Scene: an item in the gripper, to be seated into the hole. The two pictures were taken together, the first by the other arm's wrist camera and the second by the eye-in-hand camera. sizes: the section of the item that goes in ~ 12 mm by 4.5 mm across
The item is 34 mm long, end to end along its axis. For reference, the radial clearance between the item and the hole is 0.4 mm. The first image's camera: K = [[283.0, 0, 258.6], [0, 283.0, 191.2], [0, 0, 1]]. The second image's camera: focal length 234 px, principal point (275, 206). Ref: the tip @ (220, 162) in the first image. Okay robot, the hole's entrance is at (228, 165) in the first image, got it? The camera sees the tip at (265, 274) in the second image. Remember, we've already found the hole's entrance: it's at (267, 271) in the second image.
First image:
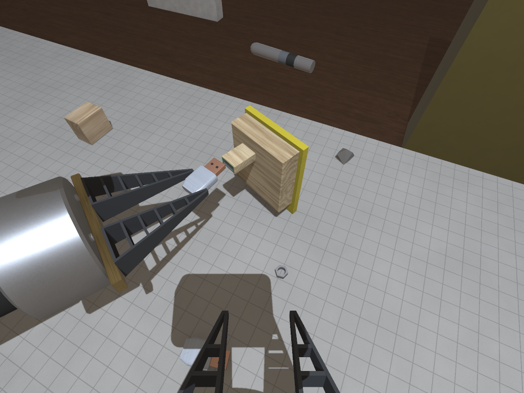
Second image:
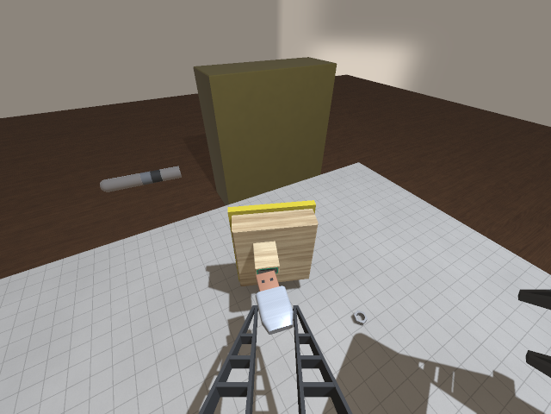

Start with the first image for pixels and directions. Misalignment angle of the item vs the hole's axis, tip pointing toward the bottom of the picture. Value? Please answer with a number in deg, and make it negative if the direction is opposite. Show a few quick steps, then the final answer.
Tip at (220, 162)
30 mm back along its center line: (192, 188)
If it were straight, that would be at (187, 183)
The difference has a component of 7.0 px toward the bottom of the picture
At about 1.37 px/mm, that's 7.0 / 1.37 = 5.1 mm
Its rear end leans asin(5.1 / 30) = 10° that way, so its tip points toward the top of the picture
Final answer: -10
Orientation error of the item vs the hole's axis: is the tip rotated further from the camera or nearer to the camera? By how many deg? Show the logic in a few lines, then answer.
If it were straight, the item would be seen about 70° from end-on
It's seen about 69° from end-on
Its rear end leans 70 - 69 = 1° nearer to the camera, so its tip points further from the camera
Final answer: 1 degree further
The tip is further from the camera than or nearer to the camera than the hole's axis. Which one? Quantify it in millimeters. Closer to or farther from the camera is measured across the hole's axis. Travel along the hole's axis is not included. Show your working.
The first image: tip at (220, 162), hole at (228, 165)
The second image: tip at (265, 274), hole at (267, 271)
Let g be the gap along the axis, d the offset away from the first image's camera, and s the offset downward in the first image
s ≈ -5.1 mm
In the first image it looks 4.2 mm out along the axis: 0.93 g + 0.36 d = 4.2
In the second image it looks -1.8 mm across the axis (right is positive): -0.66 d + 0.75 s = -1.8
Solving: g = 5.7 mm, d = -3.1 mm
Final answer: 3.1 mm nearer
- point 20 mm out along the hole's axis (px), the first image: (207, 178)
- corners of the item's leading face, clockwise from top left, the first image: (214, 157), (225, 164), (226, 168), (215, 160)
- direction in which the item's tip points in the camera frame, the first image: [0.63, -0.67, 0.39]
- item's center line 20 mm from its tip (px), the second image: (273, 304)
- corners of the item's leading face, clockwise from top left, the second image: (255, 274), (274, 270), (274, 273), (255, 278)
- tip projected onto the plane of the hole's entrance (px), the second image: (264, 266)
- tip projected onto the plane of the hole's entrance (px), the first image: (225, 158)
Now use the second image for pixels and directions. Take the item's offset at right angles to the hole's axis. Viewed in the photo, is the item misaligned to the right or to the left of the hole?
Left
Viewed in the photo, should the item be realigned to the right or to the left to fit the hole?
Right
